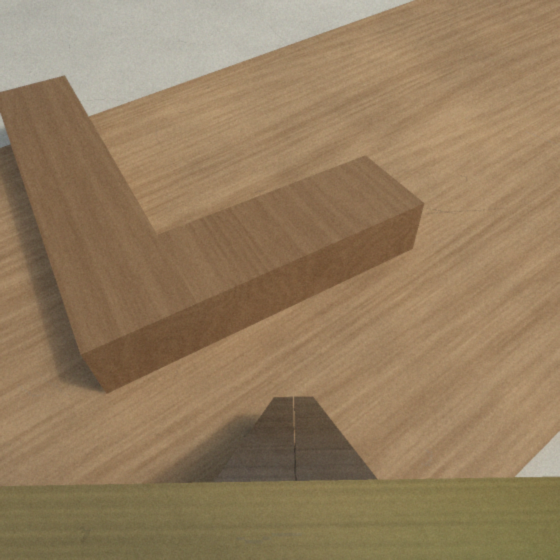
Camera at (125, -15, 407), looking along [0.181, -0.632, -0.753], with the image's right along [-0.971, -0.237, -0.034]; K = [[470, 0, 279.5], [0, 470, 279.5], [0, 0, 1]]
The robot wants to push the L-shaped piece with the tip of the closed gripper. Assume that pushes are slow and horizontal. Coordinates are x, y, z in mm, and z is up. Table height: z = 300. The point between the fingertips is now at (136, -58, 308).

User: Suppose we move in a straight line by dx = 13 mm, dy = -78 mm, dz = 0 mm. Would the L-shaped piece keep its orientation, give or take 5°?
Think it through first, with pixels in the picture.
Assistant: The push goes from (294, 422) to (306, 193).
In the picture, it goes mostly up.
The center of mass is at (146, 209).
The push's line passes right of the center of mass.
Pushing up, right of the center of mass, turns it counterclockwise.
Answer: No

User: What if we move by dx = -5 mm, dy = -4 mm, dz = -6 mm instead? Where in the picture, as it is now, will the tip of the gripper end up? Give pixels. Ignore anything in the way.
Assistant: (317, 424)
